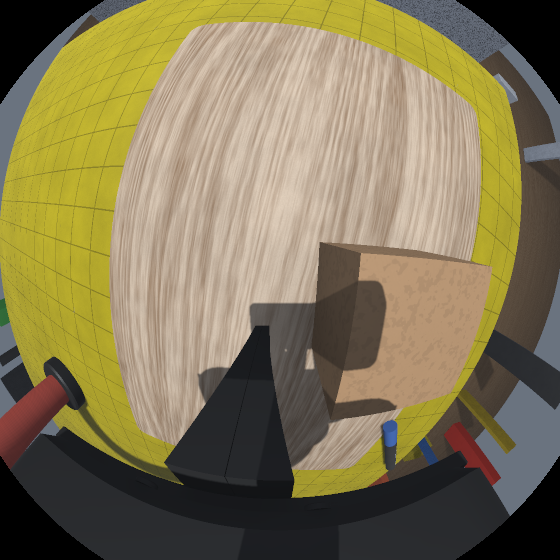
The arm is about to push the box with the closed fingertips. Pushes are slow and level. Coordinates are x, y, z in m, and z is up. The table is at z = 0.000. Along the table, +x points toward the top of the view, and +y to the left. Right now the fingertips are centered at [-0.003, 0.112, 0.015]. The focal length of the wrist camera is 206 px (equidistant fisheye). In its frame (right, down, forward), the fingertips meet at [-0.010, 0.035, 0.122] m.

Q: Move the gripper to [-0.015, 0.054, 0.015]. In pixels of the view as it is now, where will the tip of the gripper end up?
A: [351, 351]

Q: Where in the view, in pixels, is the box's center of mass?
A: [391, 317]

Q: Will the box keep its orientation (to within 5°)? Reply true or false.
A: false

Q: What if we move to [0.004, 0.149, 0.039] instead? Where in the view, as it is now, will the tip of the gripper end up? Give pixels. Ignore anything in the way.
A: [190, 344]
